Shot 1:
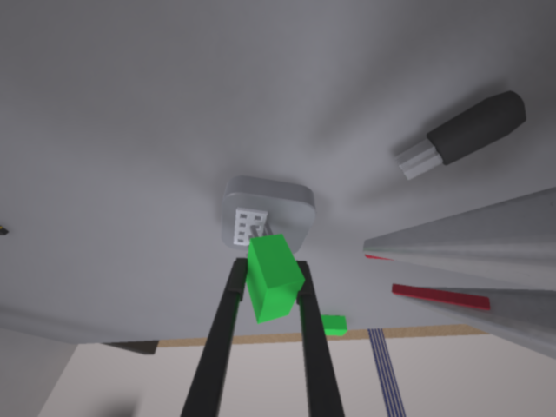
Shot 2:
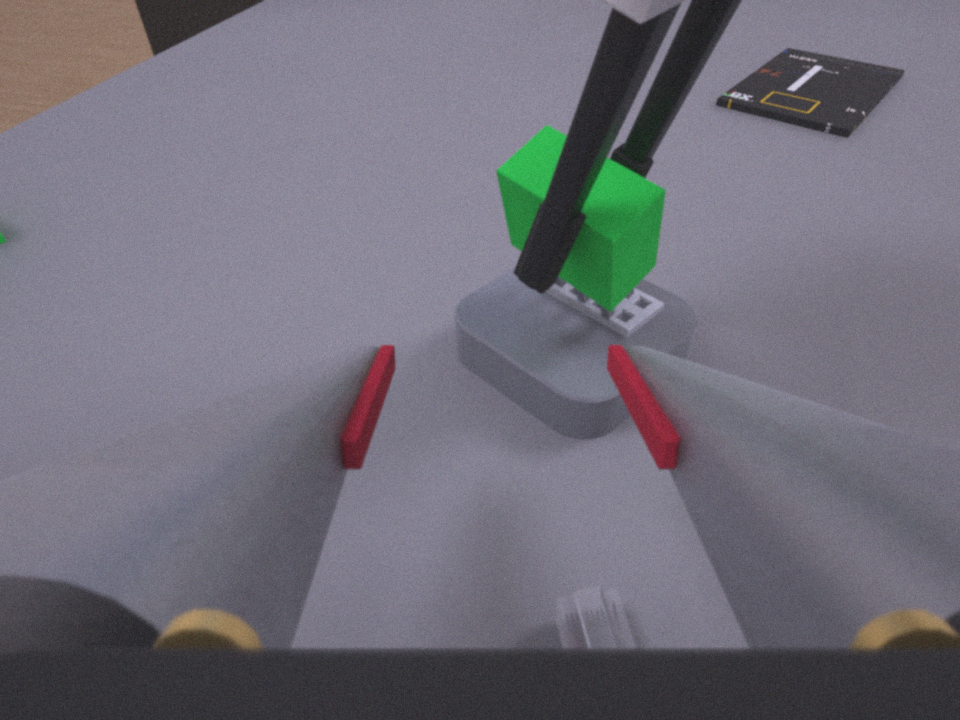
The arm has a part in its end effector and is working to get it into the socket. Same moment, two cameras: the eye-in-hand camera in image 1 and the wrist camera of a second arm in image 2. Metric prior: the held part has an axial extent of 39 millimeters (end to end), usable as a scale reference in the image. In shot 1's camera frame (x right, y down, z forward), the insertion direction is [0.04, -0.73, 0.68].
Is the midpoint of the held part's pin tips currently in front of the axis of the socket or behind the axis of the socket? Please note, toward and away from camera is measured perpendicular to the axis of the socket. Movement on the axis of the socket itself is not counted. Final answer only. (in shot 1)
Behind
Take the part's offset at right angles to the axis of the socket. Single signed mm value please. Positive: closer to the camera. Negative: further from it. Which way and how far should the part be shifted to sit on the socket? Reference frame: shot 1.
2
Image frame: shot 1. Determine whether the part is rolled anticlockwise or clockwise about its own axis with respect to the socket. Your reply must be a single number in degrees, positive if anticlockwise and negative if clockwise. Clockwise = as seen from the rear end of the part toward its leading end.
-1
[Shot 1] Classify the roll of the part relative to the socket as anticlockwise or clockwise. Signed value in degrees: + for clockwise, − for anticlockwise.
1
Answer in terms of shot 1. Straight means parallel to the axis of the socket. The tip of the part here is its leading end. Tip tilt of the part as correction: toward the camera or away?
As correction, the tip should be tilted 7° toward the camera.
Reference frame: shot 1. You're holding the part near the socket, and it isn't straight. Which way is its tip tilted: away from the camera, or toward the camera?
away
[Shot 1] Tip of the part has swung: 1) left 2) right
1
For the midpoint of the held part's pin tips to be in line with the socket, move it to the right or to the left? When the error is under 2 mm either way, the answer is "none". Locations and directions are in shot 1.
Left
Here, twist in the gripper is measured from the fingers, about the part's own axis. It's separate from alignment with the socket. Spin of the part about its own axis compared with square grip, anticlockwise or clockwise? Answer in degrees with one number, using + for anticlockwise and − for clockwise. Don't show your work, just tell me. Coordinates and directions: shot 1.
-8
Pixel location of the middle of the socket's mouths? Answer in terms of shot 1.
(249, 230)
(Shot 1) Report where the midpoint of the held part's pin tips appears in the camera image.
(256, 240)
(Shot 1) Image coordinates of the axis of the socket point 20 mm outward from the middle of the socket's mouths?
(244, 261)
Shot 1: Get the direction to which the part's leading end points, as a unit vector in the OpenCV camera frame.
[-0.33, -0.64, 0.69]
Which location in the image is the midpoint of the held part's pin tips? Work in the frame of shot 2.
(582, 280)
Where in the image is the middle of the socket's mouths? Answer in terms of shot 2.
(597, 289)
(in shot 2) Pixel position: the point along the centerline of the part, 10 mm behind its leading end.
(581, 258)
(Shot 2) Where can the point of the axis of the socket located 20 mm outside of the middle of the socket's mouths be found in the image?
(606, 226)
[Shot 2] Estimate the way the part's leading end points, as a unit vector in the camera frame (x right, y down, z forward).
[0.17, 0.45, 0.88]
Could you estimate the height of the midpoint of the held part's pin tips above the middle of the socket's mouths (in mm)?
5
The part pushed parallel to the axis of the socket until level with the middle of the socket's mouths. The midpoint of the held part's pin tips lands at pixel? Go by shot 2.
(580, 294)
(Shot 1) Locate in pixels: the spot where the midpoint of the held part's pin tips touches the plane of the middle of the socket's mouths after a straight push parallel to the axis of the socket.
(257, 234)
